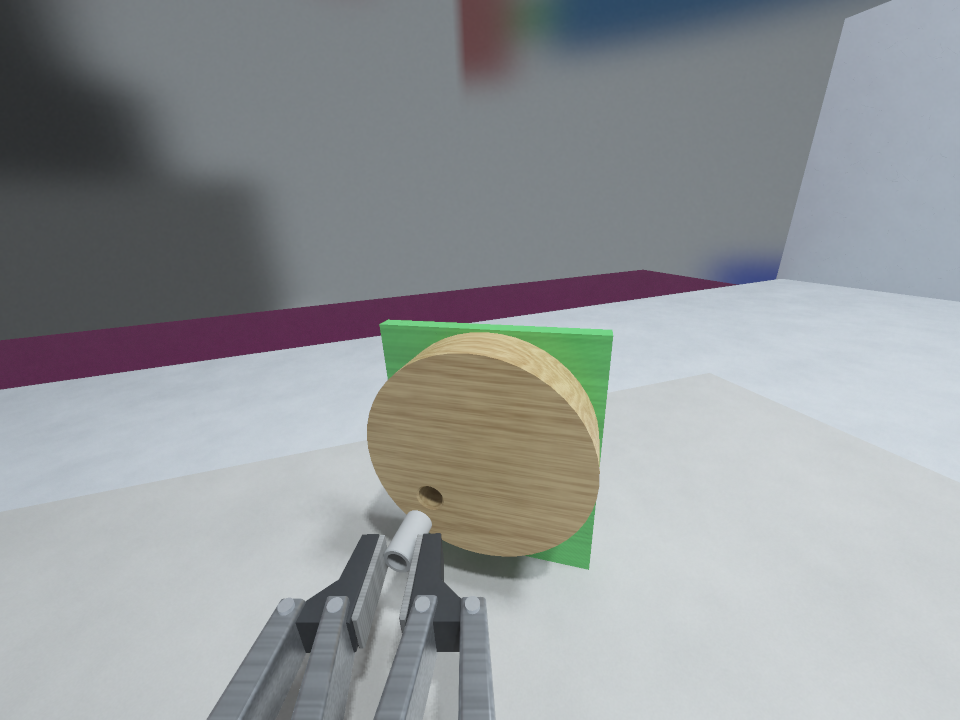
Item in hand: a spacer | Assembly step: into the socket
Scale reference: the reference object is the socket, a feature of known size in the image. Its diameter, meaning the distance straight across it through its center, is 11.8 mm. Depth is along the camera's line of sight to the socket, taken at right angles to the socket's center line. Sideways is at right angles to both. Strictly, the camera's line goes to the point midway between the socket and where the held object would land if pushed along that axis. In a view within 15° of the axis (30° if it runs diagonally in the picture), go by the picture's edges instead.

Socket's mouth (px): (429, 498)
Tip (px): (418, 521)
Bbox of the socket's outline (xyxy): [418, 487, 441, 508]
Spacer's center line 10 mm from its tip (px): (408, 540)
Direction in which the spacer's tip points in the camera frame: [0.26, -0.38, 0.89]
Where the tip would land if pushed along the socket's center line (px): (433, 496)
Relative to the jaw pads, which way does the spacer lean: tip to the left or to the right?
Right
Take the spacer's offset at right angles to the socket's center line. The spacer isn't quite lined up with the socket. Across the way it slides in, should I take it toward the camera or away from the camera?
away
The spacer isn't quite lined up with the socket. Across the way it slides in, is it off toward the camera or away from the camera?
toward
